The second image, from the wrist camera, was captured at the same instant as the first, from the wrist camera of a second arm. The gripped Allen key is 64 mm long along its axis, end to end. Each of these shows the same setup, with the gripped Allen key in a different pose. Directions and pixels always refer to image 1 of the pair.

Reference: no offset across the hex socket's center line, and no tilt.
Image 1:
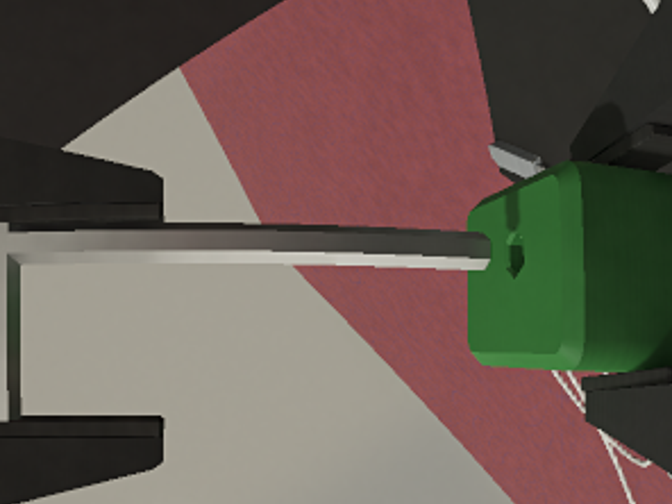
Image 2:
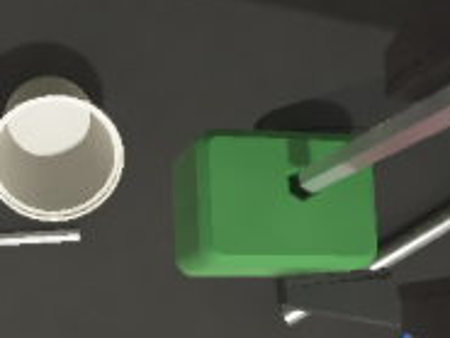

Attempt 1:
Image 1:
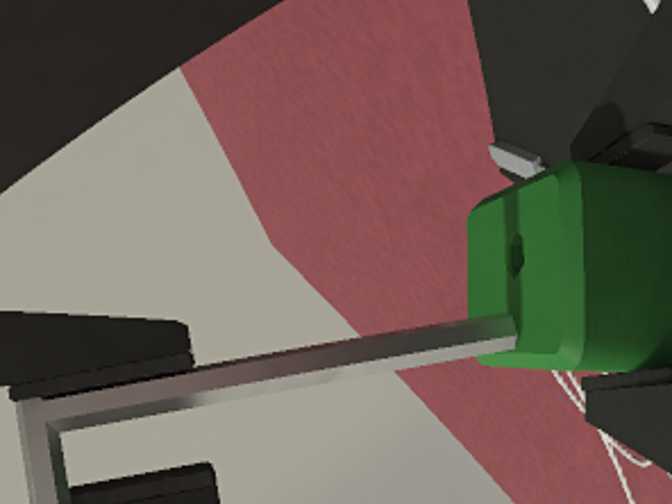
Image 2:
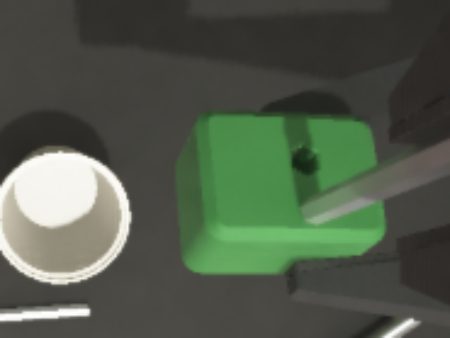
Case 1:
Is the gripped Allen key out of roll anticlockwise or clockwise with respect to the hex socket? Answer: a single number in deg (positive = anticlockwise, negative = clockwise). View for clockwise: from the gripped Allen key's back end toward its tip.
16
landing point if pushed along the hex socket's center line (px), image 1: [514, 330]
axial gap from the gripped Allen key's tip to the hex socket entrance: 0.5 mm

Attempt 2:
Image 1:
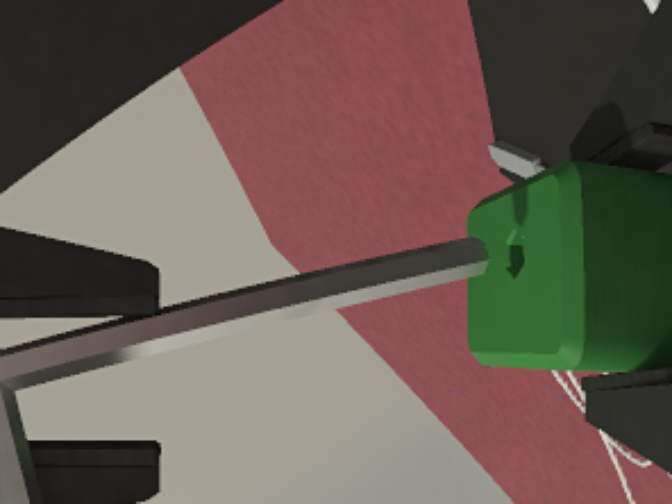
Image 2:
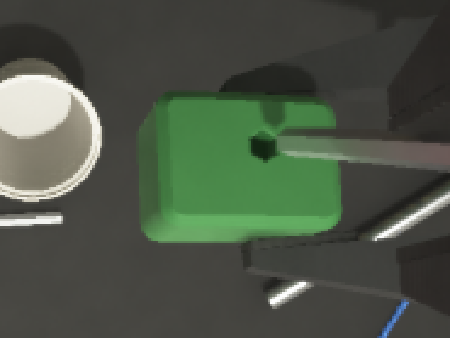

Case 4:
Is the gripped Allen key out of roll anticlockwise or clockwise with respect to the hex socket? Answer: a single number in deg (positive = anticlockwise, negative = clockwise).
9

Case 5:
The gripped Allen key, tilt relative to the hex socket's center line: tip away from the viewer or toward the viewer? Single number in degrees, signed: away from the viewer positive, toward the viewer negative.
8
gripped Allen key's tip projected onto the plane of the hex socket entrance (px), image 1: [522, 257]
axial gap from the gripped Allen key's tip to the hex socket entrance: 5.9 mm
